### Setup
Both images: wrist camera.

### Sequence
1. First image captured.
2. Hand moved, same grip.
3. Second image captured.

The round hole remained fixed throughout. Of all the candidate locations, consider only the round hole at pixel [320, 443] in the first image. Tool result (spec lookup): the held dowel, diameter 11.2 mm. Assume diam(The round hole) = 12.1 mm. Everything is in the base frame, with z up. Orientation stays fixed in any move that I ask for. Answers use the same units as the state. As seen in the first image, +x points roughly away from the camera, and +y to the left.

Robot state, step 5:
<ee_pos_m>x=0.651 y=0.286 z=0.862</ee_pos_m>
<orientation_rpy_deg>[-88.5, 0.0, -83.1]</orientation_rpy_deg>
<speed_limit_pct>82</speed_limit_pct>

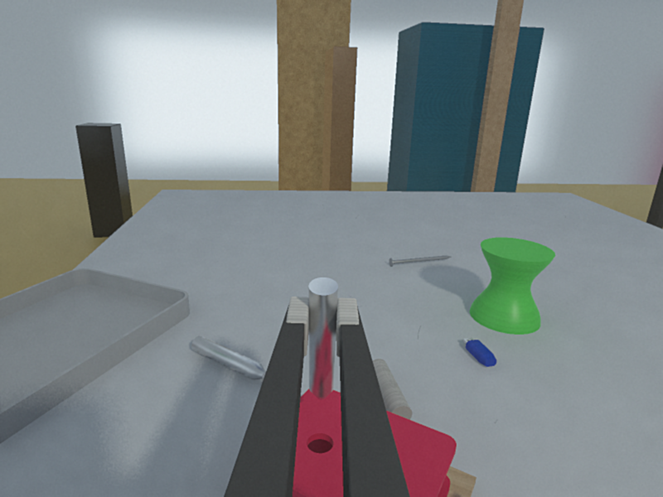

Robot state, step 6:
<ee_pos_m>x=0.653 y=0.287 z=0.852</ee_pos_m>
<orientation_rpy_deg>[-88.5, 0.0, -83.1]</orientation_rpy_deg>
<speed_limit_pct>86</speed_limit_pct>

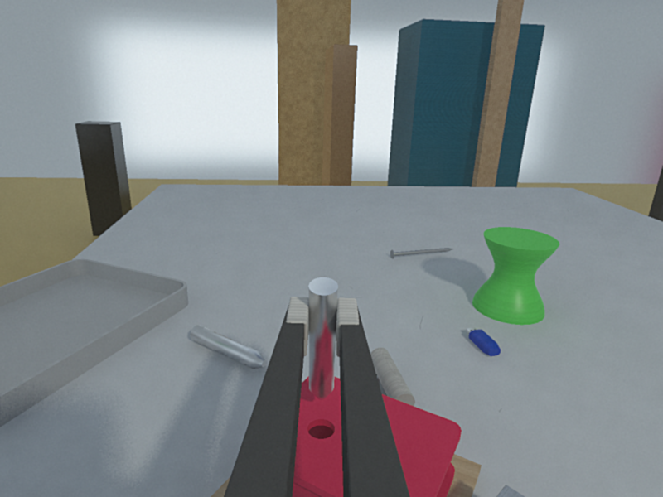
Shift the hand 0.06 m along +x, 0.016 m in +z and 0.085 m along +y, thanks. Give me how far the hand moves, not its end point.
x=0.060 y=0.085 z=0.016
